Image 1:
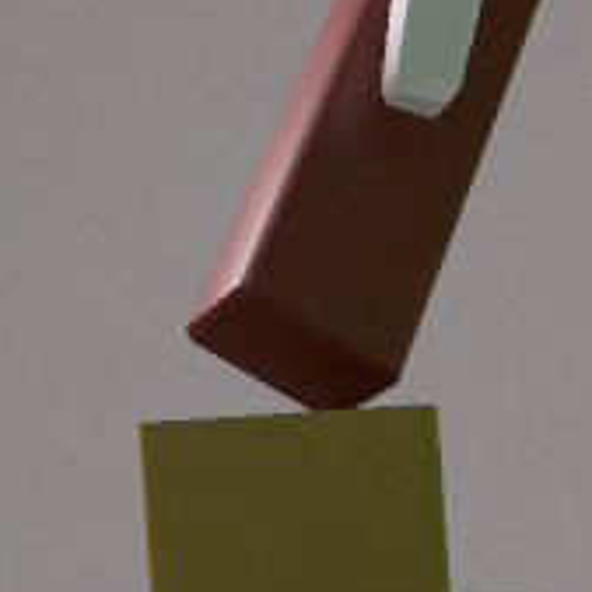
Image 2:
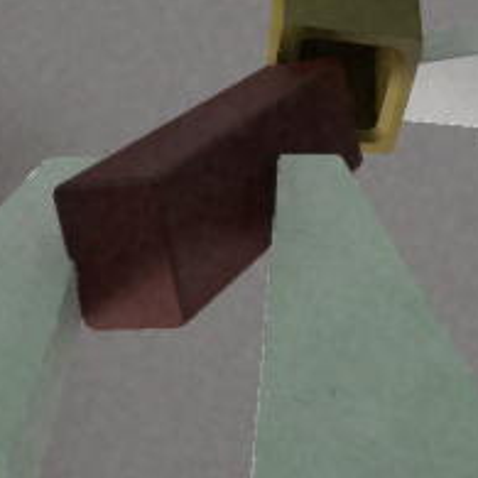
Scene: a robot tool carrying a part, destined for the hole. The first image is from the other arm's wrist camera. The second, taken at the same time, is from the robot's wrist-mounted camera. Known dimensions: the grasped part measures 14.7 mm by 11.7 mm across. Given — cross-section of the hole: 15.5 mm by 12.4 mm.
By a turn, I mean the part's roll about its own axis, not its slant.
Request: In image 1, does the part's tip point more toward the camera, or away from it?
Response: Toward
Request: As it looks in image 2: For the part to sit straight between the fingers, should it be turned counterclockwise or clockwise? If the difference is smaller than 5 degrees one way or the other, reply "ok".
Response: Clockwise
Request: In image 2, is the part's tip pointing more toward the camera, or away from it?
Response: Away
